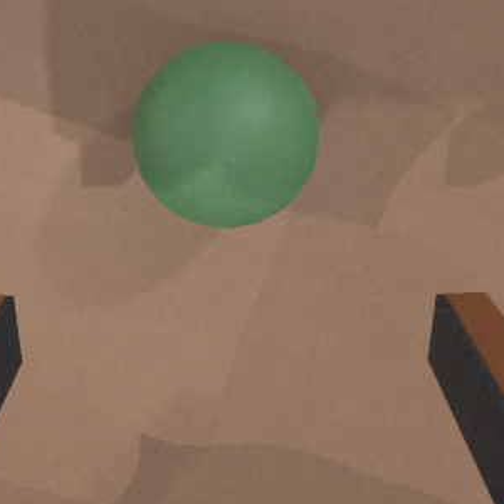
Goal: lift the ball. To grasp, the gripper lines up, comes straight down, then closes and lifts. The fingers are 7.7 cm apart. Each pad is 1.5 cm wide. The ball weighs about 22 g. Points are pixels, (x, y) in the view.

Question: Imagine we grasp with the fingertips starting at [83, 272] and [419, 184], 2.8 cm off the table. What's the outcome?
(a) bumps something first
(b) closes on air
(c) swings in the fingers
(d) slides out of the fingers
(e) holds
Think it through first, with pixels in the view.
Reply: Way in: clear.
The fingers overlap it by 0.9 cm from their tips.
They meet a corner or a slope.
That's too steep for friction to hold.
Answer: d
